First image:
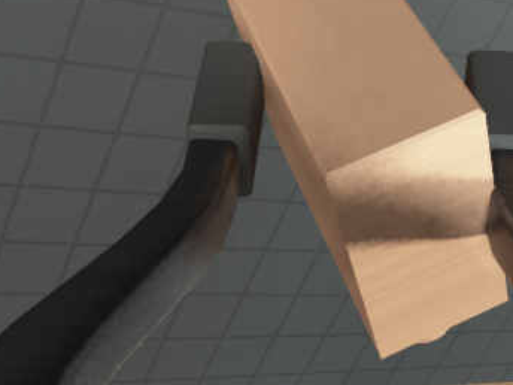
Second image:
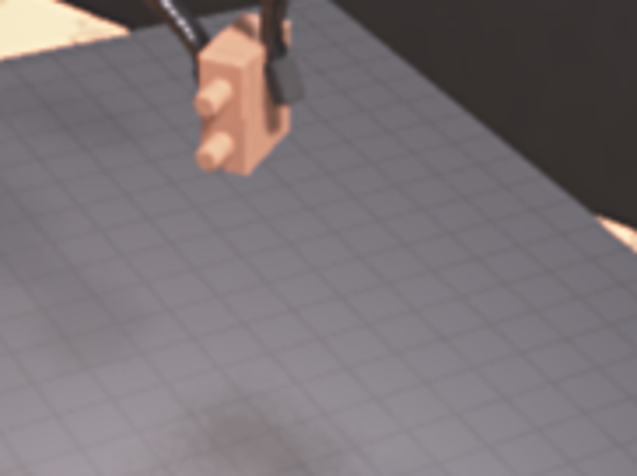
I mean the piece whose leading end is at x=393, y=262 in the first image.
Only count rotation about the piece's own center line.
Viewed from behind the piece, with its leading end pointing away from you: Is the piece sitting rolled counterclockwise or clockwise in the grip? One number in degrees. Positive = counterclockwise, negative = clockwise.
24
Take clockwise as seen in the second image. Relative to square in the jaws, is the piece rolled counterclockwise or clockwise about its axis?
clockwise
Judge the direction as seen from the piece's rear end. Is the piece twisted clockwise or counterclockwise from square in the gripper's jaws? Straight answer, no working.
counterclockwise
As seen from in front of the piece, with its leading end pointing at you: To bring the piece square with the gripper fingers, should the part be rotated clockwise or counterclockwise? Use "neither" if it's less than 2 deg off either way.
counterclockwise
